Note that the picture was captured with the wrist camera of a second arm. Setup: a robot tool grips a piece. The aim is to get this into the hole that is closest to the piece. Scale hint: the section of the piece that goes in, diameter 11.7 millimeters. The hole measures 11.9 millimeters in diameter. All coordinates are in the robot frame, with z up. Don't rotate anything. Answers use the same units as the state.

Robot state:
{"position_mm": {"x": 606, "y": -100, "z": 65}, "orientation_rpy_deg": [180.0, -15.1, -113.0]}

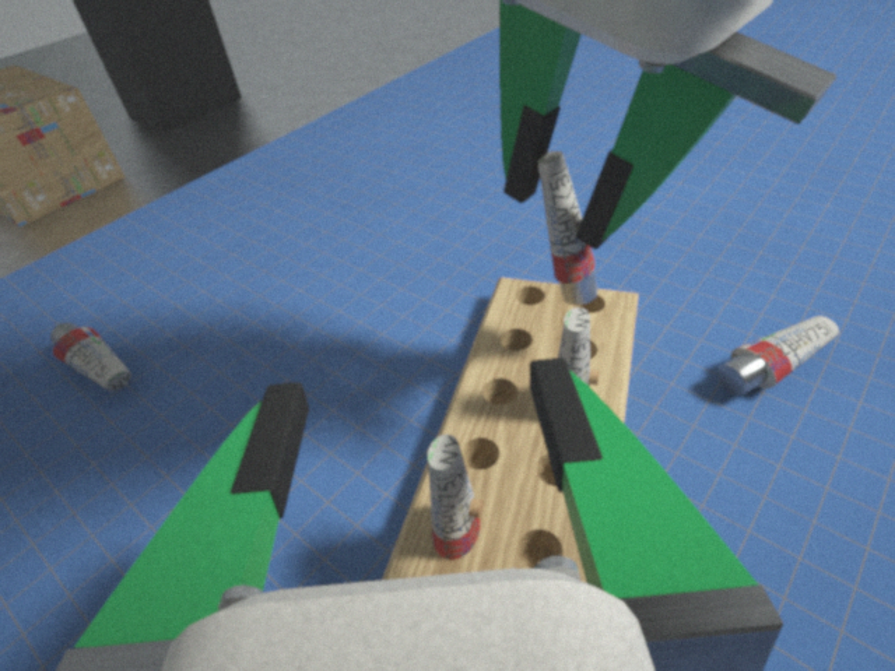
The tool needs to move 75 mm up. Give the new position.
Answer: {"x": 606, "y": -100, "z": 140}
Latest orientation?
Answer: [180.0, -15.1, -113.0]
